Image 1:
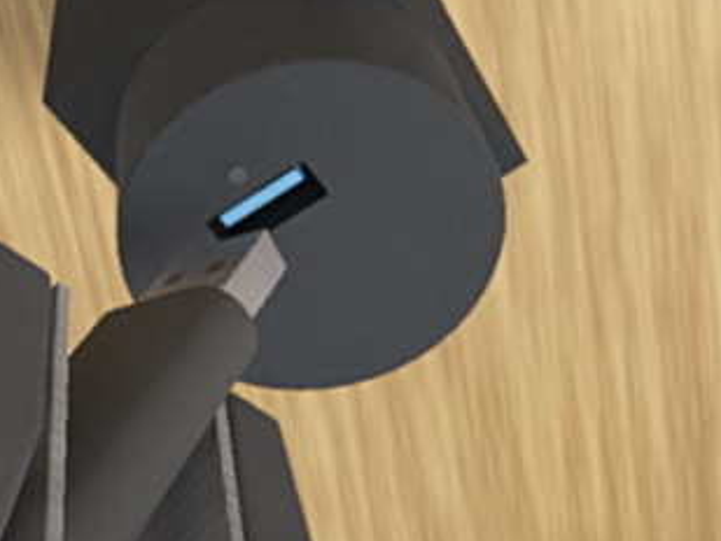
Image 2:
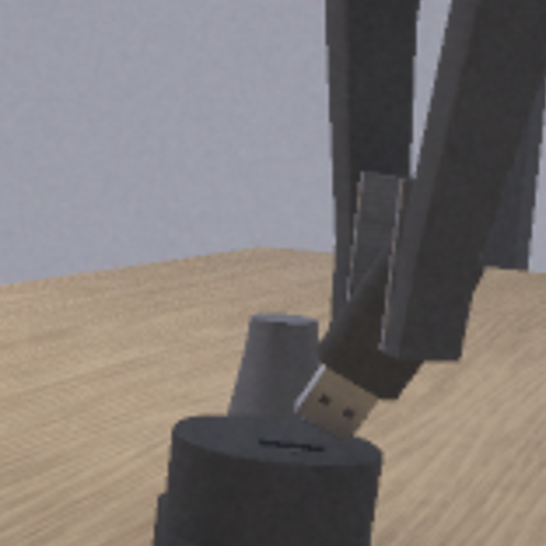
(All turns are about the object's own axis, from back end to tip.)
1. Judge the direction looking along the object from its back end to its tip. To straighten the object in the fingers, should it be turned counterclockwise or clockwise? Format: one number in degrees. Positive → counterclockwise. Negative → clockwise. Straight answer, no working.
14
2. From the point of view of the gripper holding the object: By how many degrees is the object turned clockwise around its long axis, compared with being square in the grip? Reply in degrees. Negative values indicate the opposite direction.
14
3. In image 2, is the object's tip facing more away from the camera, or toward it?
Away
